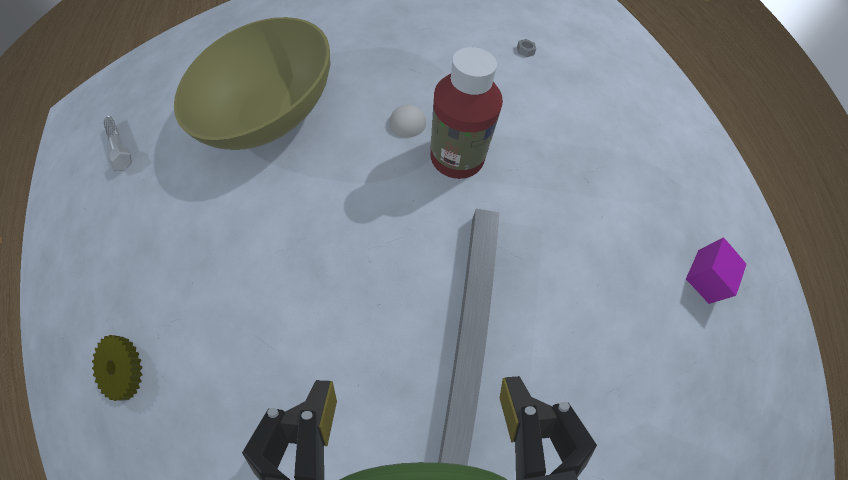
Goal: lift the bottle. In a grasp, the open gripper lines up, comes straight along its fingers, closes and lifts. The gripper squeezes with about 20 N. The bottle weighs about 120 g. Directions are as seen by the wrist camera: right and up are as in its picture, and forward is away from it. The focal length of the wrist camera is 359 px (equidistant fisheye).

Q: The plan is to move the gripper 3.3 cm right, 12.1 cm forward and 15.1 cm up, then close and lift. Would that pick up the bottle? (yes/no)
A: yes

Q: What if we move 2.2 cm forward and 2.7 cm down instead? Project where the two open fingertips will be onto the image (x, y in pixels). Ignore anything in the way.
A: (348, 419) and (490, 416)

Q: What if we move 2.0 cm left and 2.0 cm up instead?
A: (292, 348) and (460, 349)

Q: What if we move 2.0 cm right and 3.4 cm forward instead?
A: (384, 368) and (522, 362)

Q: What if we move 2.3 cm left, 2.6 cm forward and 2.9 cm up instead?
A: (301, 316) and (448, 316)
